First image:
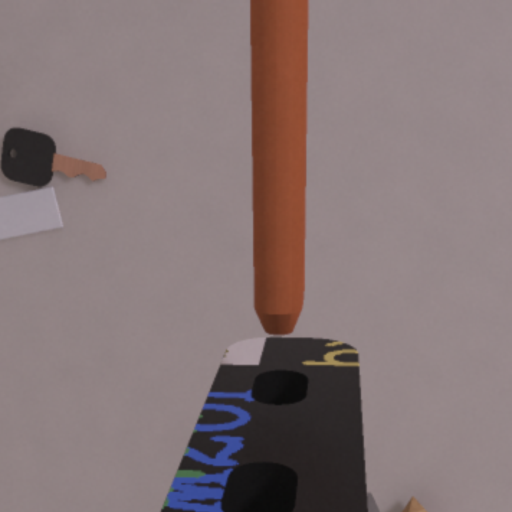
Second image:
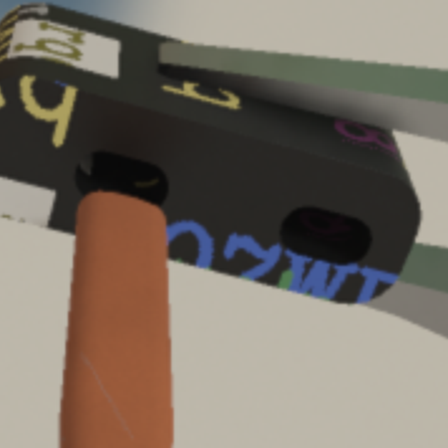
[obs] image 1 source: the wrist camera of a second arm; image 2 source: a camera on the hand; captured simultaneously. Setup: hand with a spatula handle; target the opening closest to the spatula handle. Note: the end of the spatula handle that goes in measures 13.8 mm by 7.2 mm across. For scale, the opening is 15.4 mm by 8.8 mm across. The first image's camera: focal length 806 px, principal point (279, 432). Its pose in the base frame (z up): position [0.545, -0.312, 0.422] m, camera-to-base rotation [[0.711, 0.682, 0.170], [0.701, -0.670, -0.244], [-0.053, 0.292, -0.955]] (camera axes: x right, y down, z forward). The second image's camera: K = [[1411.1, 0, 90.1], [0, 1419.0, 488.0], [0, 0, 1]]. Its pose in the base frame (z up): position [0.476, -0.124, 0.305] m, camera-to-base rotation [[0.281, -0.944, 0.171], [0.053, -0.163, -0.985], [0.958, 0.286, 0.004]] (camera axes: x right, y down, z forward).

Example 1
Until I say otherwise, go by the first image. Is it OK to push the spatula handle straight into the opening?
Yes. It's lined up and straight, so slide it straight in.

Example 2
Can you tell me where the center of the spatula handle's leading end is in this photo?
(279, 327)

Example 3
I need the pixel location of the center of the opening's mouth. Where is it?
(280, 386)

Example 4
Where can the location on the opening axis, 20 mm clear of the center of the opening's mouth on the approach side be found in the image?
(280, 260)

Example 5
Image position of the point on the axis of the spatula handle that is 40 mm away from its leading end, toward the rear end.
(280, 37)

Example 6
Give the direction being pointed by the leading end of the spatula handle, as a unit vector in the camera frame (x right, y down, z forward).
[0.00, 0.91, 0.42]

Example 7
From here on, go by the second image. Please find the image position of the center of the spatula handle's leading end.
(121, 208)

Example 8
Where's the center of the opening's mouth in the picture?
(121, 182)

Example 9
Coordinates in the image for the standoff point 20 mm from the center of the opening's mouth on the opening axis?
(119, 235)

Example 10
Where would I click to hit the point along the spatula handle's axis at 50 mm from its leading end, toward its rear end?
(117, 374)

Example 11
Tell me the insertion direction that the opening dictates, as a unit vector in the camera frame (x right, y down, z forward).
[0.03, -0.57, 0.82]

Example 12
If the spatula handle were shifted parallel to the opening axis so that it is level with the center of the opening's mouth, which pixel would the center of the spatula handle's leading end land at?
(122, 183)

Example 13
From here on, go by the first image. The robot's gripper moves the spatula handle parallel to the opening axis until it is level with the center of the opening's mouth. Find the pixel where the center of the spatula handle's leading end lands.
(279, 387)

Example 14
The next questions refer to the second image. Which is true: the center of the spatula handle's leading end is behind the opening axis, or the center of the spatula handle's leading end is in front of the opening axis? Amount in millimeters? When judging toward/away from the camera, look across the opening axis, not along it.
0 mm
